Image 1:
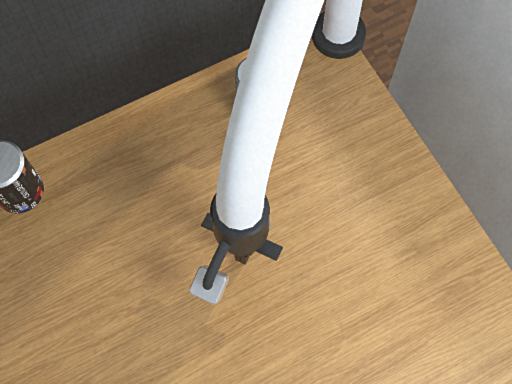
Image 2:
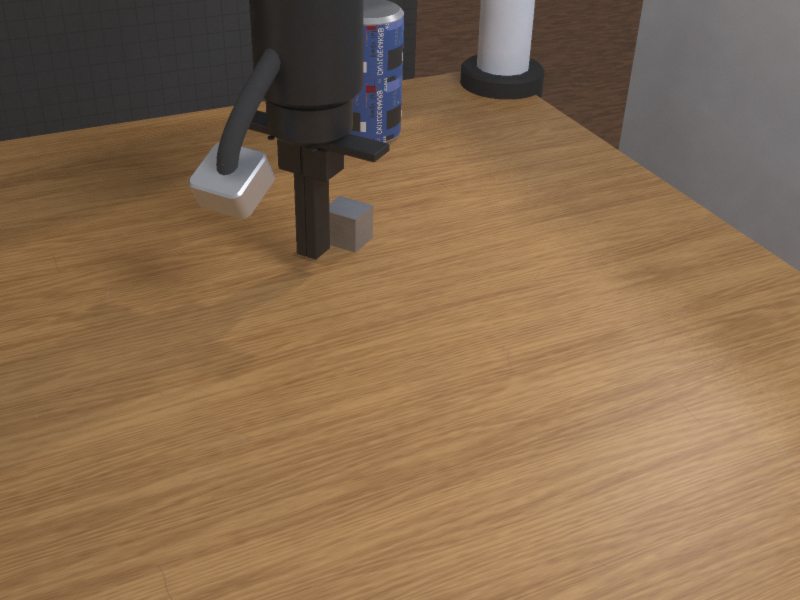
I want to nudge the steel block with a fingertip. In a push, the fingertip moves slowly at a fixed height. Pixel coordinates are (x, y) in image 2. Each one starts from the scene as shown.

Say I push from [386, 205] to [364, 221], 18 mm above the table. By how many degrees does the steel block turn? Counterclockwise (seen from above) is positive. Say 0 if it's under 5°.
-29

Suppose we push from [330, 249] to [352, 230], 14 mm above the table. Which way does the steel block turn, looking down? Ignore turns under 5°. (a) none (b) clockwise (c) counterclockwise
c

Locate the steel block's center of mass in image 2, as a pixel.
[347, 224]

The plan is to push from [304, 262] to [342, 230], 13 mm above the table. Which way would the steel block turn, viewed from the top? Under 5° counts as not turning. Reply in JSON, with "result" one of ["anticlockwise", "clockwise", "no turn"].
{"result": "no turn"}

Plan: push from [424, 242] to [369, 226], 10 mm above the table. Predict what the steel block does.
It slides, and turns counterclockwise by about 10° (seen from above).

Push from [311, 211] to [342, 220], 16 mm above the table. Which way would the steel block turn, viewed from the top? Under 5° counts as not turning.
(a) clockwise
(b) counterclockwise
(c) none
c

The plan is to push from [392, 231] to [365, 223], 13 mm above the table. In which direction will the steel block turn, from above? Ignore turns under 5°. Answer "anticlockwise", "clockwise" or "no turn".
anticlockwise

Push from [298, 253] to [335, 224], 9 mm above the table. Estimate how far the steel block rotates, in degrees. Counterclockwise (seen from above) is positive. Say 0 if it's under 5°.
-52
